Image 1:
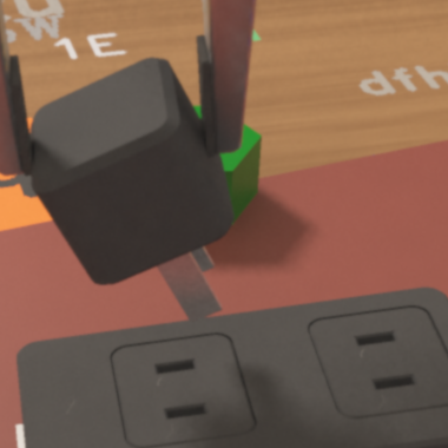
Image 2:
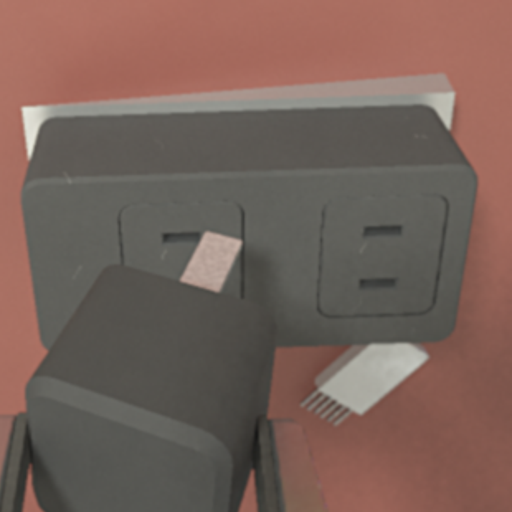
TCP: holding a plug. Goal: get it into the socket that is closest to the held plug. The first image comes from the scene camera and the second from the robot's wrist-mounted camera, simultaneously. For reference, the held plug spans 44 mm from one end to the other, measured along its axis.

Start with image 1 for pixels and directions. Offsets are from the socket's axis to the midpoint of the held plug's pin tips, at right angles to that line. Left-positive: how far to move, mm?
5.5 mm

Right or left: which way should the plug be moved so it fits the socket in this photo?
left

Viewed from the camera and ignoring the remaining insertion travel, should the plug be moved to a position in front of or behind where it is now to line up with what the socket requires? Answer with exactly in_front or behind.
in_front

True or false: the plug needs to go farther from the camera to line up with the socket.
False

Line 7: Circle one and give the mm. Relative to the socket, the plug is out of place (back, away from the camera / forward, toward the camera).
Back, away from the camera, 11.0 mm

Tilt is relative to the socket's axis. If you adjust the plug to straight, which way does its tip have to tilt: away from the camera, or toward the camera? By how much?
Toward the camera, 2.3 degrees

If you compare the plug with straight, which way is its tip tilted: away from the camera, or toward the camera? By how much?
Away from the camera, 2.3 degrees

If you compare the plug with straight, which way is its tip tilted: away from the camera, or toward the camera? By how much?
Away from the camera, 2.3 degrees

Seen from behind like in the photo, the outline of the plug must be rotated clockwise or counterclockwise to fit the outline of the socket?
counterclockwise

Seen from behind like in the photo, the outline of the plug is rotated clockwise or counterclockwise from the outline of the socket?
clockwise

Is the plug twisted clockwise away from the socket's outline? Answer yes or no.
Yes

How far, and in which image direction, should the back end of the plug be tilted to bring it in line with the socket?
21.2° to the right
